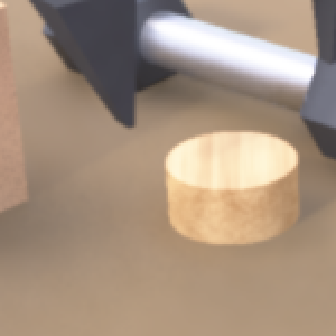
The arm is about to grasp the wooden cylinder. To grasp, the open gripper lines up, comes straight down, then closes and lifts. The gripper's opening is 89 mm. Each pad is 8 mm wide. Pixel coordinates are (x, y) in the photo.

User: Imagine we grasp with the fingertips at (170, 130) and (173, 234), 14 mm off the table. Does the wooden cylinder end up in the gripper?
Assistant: No.
